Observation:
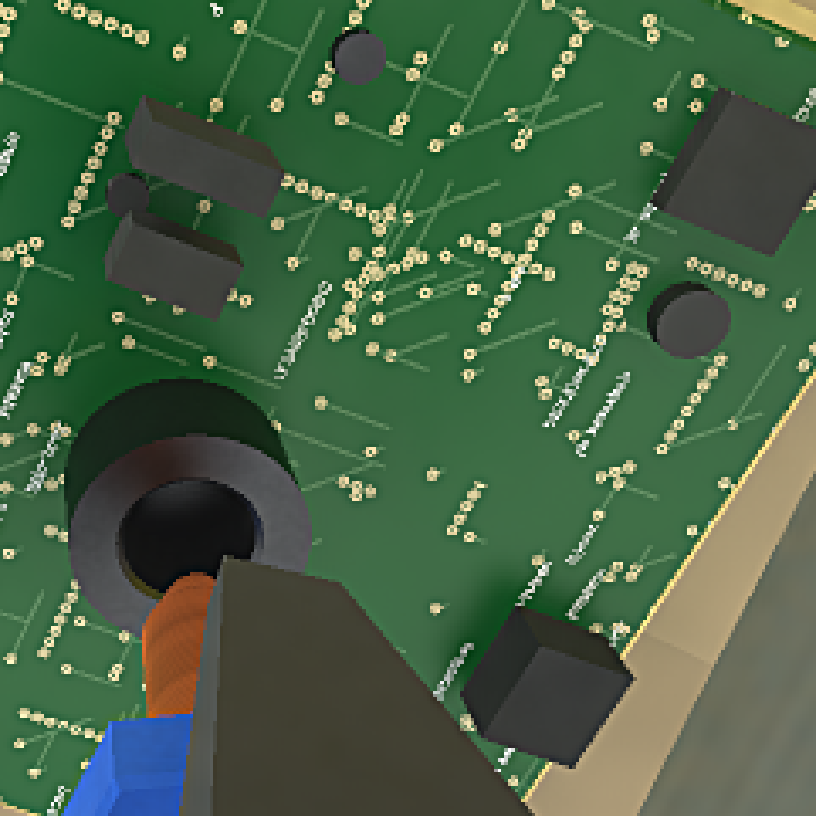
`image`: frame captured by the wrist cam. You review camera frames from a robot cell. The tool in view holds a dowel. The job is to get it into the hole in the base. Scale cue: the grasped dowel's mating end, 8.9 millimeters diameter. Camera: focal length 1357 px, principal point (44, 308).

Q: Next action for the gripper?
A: It's lined up and straight, so slide it straight in.
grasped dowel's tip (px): (196, 599)
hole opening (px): (190, 543)
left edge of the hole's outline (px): (124, 557)
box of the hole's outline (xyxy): [122, 484, 257, 600]
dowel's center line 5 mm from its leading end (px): (202, 637)
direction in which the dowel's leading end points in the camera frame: [0.02, -0.36, 0.93]
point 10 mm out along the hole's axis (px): (206, 616)
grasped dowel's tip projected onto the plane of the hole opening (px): (185, 551)
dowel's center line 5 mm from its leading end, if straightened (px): (204, 638)
